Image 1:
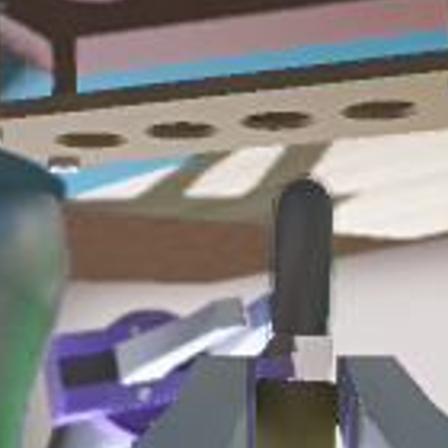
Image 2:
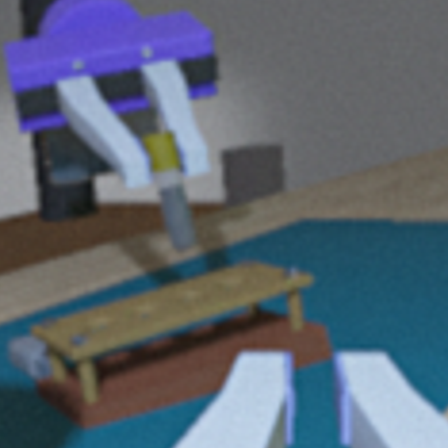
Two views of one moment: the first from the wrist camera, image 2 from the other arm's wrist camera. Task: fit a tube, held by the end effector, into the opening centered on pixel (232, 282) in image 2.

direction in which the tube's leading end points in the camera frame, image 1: [0.05, -0.99, 0.16]
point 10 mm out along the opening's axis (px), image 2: (228, 257)
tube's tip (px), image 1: (306, 174)
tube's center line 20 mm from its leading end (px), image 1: (301, 298)
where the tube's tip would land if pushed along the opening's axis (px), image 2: (191, 284)
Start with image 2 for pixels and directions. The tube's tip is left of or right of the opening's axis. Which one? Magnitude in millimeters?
15.4 mm left
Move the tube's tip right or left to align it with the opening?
right
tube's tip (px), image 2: (186, 252)
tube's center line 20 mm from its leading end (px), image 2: (174, 202)
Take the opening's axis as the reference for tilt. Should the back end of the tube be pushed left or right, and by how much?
Right, 4°
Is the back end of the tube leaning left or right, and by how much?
Left, 4°
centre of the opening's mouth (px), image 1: (381, 110)
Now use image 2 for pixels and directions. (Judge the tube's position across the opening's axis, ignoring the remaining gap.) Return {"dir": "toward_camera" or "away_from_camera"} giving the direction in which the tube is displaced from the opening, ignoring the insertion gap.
{"dir": "away_from_camera"}
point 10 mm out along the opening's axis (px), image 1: (384, 168)
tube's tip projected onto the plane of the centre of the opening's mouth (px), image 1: (303, 97)
